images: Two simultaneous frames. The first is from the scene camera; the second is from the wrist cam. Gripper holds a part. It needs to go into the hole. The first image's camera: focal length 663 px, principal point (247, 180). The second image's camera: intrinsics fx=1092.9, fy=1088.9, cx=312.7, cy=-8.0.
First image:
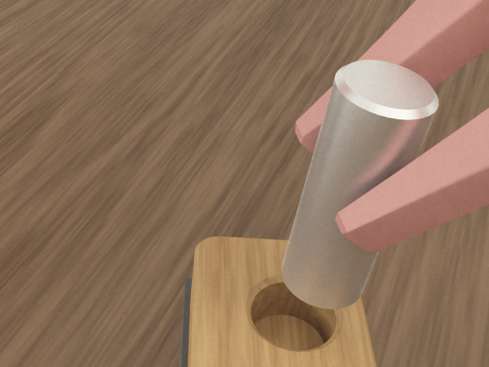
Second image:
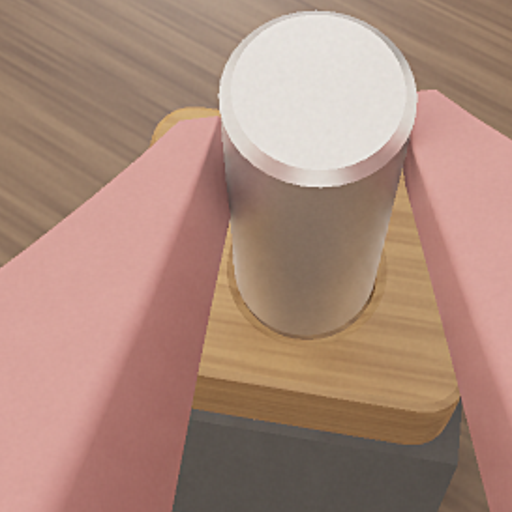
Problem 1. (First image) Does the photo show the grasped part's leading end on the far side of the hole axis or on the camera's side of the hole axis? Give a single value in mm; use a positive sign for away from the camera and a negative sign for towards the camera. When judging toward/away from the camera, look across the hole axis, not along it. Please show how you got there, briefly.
The first image: tip at (321, 279), hole at (294, 310)
The second image: tip at (305, 266), hole at (307, 266)
Let g be the gap along the axis, d the offset away from the first image's camera, and s the offset to the right in the first image
s ≈ 5.4 mm
In the first image it looks 10.8 mm out along the axis: 0.65 g + 0.76 d - 0.01 s = 10.8
In the second image it looks -0.4 mm across the axis (right is positive): 0.93 d - 0.38 s = -0.4
Solving: g = 14.6 mm, d = 1.8 mm
=> 1.8
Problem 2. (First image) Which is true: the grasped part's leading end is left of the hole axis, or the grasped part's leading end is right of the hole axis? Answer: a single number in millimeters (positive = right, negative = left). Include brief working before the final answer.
Tip at (321, 279), hole at (294, 310)
Gap along the axis ≈ 14.5 mm
Pushed straight in, it lands at (312, 311)
Its miss has a component of 17.7 px right
Scale that way ≈ 3.25 px/mm
Offset = 17.7 / 3.25 = 5.4 mm
=> 5.4
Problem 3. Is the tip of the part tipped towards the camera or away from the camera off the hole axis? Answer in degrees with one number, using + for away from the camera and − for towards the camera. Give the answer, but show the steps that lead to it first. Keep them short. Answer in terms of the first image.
Tip at (321, 279)
50 mm back along its center line: (367, 144)
If it were straight, that would be at (358, 144)
The difference has a component of 2.4 px away from the camera
At about 2.25 px/mm, that's 2.4 / 2.25 = 1.1 mm
Its rear end leans asin(1.1 / 50) = 1° that way, so its tip points towards the camera
=> -1
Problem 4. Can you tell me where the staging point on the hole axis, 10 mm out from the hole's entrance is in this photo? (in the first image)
(299, 289)
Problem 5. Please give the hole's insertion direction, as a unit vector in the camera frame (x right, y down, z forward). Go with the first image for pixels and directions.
[-0.12, 0.77, 0.63]
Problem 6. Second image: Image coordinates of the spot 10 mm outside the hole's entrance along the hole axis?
(308, 246)
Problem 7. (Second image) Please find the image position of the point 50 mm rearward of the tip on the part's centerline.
(314, 148)
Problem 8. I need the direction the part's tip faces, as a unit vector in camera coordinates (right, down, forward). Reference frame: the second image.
[-0.03, 0.54, 0.84]
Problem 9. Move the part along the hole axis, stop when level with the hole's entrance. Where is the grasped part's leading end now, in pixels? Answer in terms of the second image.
(303, 295)
